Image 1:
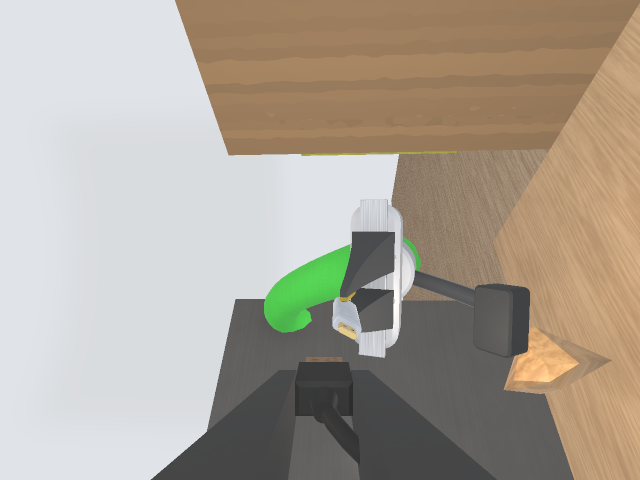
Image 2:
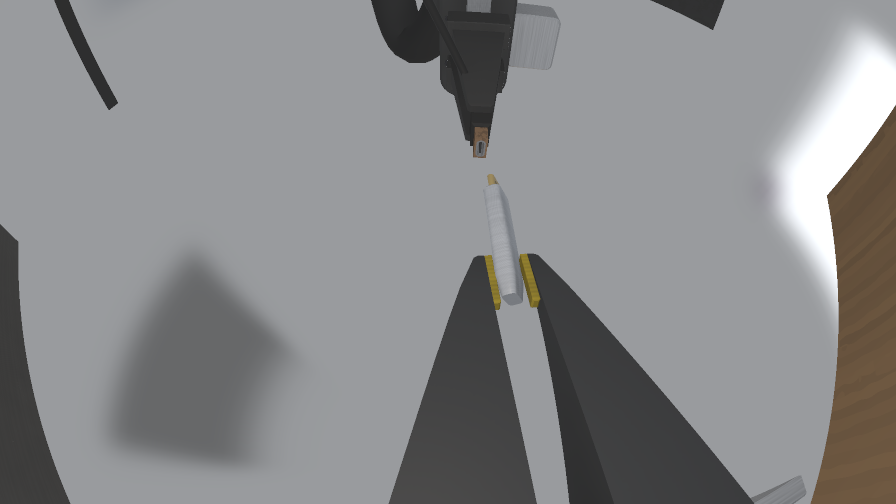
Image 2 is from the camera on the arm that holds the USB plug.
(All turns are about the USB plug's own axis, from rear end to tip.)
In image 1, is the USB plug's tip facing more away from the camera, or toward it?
Toward

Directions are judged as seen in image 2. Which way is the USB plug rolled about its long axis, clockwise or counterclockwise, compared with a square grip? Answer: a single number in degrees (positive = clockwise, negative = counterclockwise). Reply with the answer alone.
-27
